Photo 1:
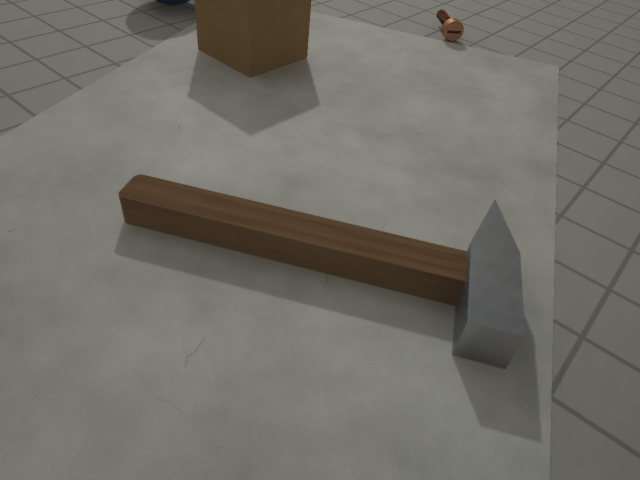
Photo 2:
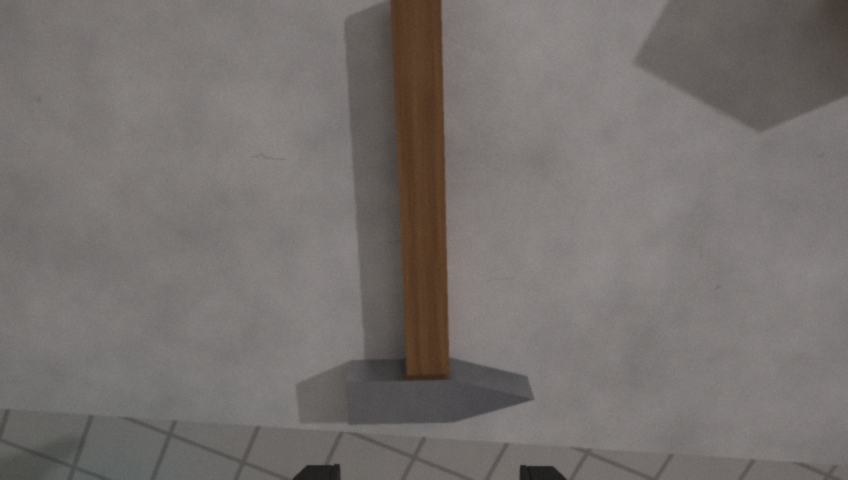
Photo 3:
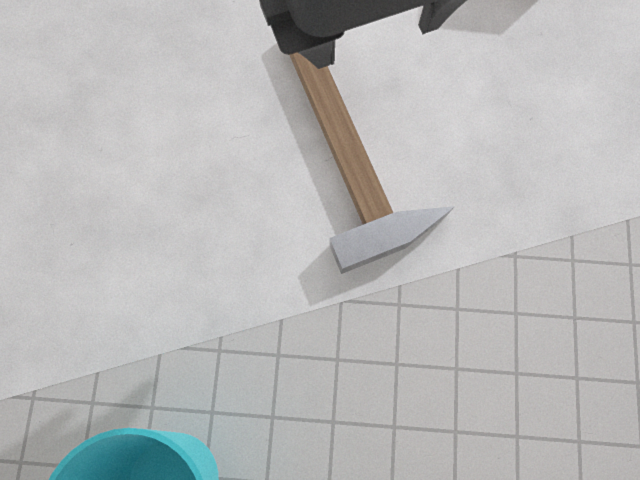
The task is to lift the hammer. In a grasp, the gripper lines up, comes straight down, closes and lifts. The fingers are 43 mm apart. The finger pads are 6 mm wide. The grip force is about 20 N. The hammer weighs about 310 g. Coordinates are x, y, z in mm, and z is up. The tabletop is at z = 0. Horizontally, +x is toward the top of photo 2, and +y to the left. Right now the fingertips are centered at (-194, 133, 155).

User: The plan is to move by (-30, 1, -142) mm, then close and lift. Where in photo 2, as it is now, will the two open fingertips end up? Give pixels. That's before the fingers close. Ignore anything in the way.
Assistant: (382, 337) and (472, 337)

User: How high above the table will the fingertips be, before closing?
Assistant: 13 mm

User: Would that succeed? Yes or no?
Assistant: Yes
